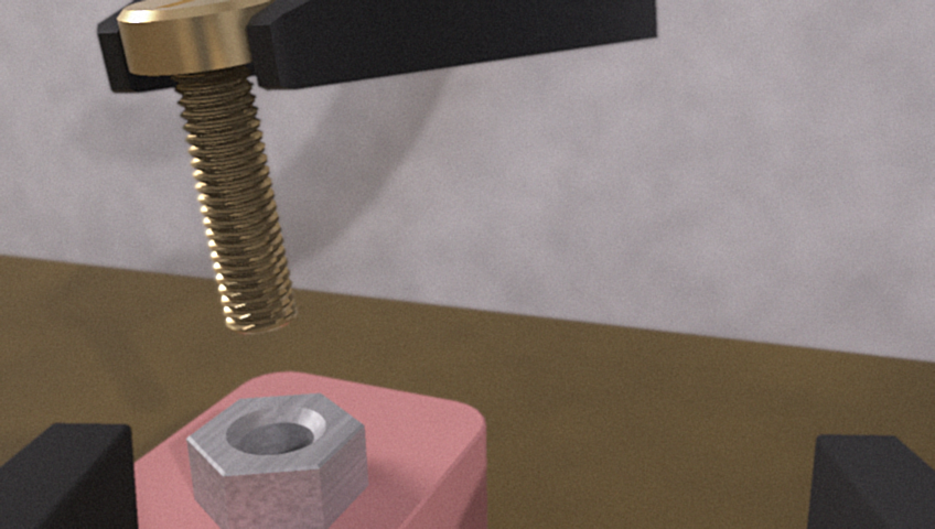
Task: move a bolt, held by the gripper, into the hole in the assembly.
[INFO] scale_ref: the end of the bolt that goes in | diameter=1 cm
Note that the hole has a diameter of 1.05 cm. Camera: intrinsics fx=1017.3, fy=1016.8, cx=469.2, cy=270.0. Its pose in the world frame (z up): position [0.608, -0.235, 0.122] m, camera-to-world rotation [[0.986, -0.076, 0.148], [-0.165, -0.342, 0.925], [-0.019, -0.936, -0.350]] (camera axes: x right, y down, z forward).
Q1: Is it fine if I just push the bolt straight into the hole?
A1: No. Tilt the bolt's upper end 5 degrees to the right, pivoting on its tip. Move the bolt 0.7 mm toward the viewer. Then push it straight in.
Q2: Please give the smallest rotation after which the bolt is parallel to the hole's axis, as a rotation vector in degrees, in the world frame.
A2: [-1, 5, 0]
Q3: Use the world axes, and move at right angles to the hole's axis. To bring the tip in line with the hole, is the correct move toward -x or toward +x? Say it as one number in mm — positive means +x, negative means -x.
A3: 0.4
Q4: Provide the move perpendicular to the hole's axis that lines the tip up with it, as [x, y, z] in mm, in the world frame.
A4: [0.4, -0.7, 0.0]
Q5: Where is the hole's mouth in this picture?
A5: (276, 429)
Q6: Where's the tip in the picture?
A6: (262, 319)
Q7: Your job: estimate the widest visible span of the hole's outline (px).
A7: 75
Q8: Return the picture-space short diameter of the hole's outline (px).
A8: 36
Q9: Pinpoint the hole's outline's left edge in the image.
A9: (238, 434)
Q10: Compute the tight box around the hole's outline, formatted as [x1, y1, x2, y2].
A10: [238, 411, 313, 448]
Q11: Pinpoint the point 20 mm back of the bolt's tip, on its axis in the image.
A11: (233, 180)
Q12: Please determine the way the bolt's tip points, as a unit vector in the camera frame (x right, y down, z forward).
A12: [0.11, 0.92, 0.38]
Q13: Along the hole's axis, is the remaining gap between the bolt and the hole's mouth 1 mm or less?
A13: No
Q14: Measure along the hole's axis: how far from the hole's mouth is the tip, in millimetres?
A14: 16.9 mm
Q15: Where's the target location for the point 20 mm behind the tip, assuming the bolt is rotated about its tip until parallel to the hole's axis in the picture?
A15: (248, 177)
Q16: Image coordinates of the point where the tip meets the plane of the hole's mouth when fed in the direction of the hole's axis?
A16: (273, 427)
